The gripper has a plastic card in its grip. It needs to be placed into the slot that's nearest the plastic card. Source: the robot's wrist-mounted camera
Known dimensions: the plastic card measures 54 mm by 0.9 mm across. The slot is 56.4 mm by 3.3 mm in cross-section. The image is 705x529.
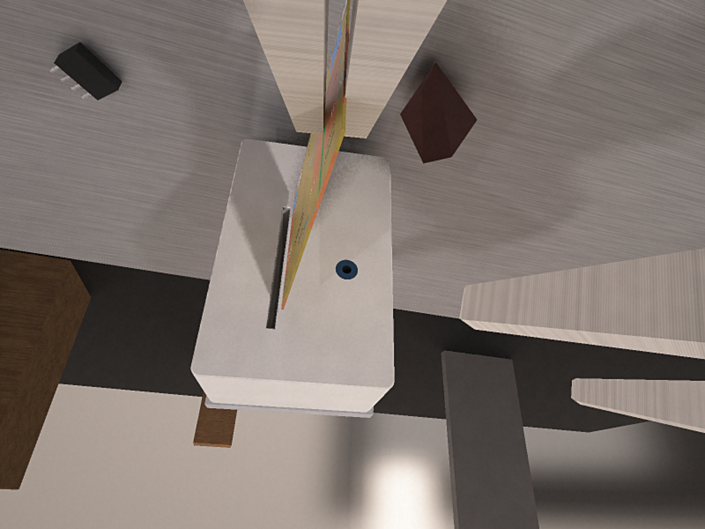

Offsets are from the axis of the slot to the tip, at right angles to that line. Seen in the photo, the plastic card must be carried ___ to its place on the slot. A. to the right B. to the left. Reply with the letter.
B
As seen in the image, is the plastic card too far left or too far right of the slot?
Too far right
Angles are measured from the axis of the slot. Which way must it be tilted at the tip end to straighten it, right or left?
right
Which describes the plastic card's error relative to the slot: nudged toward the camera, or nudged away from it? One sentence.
It's nudged away from the camera.
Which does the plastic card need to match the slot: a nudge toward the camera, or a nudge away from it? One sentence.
It needs a nudge toward the camera.
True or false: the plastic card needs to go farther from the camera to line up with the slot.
False
